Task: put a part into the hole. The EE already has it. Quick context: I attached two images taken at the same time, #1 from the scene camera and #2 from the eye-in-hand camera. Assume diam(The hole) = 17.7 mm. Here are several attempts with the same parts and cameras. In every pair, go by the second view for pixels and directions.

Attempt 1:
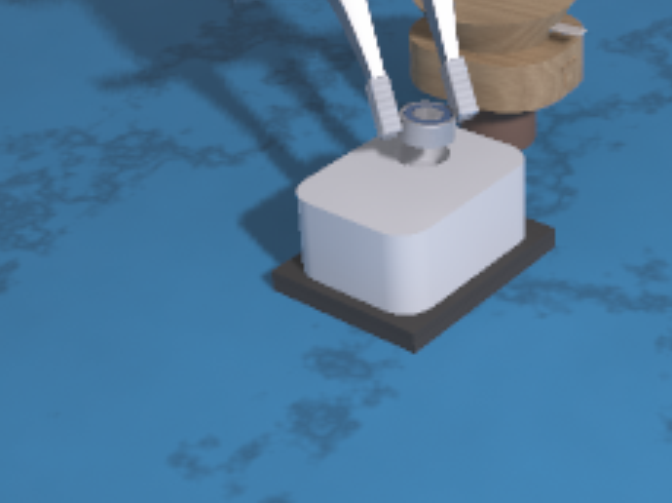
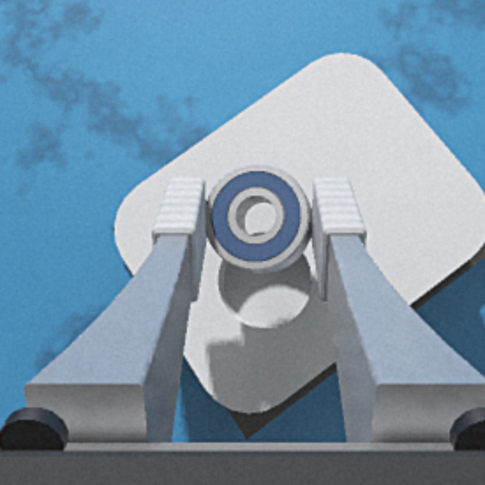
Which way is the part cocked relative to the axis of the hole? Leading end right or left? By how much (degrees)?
Right, 5°
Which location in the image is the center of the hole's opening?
(264, 279)
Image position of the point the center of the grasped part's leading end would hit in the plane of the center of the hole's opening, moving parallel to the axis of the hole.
(267, 229)
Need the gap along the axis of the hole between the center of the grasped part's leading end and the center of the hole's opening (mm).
11 mm

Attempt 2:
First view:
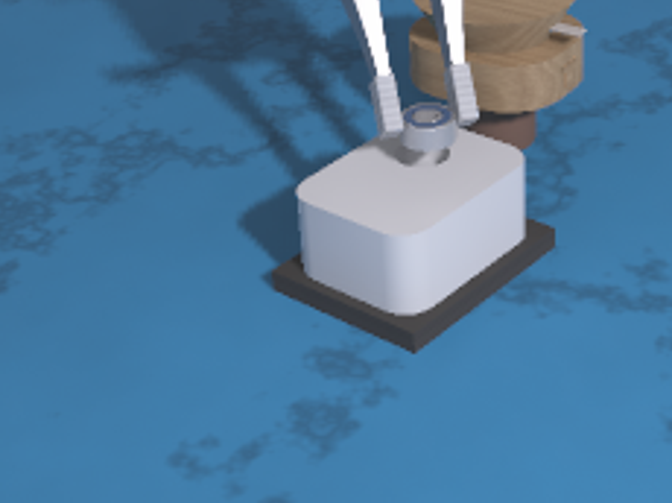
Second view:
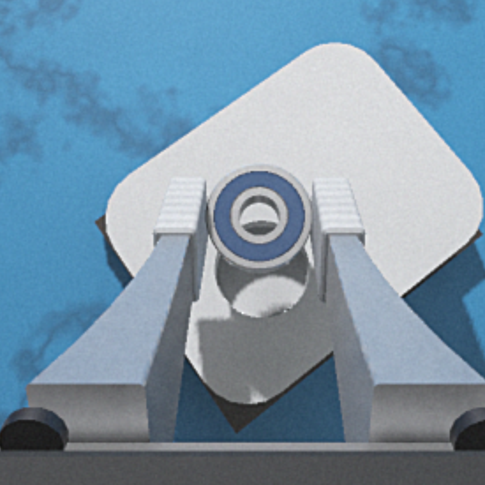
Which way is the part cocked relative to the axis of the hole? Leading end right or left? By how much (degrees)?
0°
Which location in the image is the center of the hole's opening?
(262, 268)
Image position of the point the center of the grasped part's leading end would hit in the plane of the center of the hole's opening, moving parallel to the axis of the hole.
(259, 229)
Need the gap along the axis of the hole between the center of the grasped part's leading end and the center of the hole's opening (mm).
9 mm

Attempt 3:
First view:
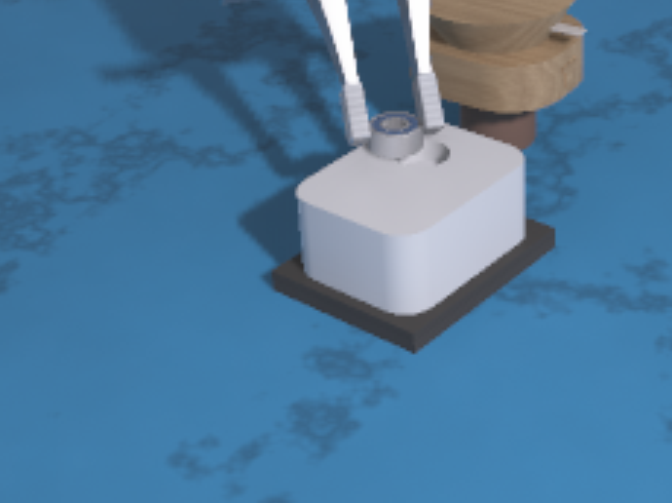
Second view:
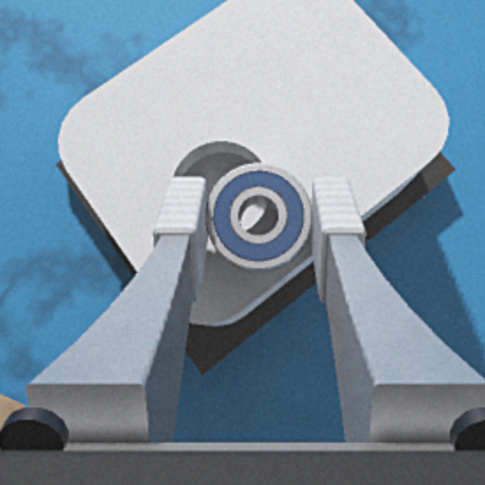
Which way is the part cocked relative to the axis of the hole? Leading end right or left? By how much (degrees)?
Right, 2°
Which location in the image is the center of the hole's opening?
(220, 188)
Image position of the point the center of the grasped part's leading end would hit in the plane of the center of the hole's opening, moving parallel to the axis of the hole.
(260, 223)
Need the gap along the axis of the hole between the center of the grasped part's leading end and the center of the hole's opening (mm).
1 mm

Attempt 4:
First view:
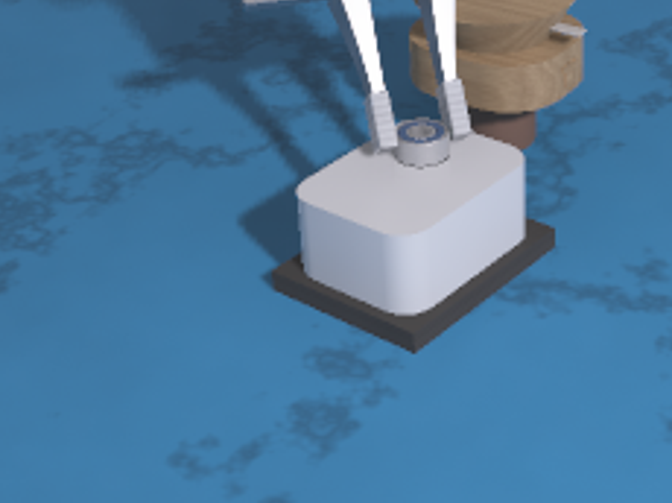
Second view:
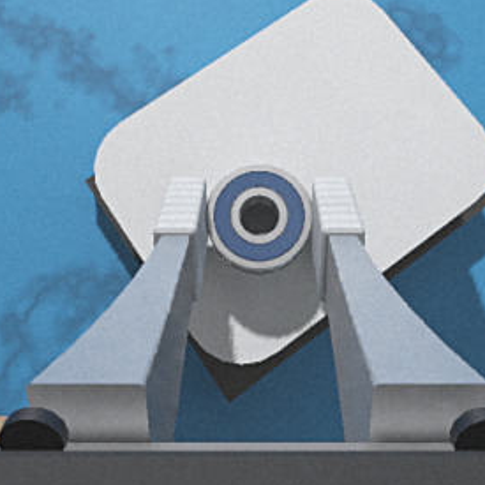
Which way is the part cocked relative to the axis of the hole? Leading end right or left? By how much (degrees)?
0°
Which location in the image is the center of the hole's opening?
(259, 222)
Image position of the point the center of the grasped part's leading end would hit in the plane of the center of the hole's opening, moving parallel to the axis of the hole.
(259, 222)
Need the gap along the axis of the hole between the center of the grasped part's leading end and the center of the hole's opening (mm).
0 mm

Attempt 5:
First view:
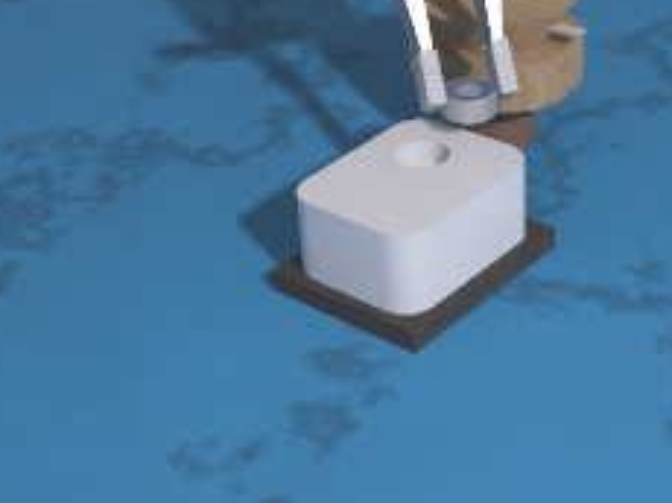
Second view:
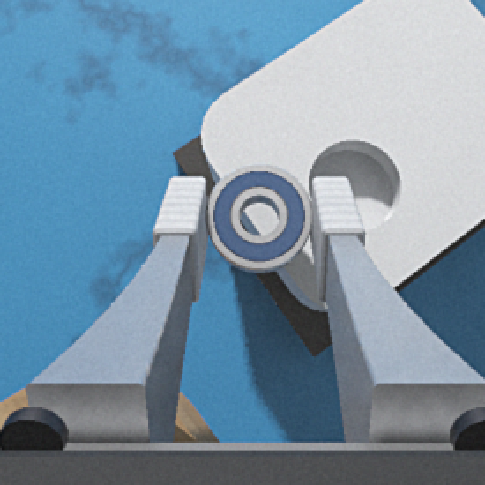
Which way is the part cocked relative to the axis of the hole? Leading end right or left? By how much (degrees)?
0°
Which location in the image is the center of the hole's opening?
(354, 184)
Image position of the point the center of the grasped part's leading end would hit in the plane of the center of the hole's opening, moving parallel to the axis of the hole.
(259, 228)
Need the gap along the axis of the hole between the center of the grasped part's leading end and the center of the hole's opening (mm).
8 mm
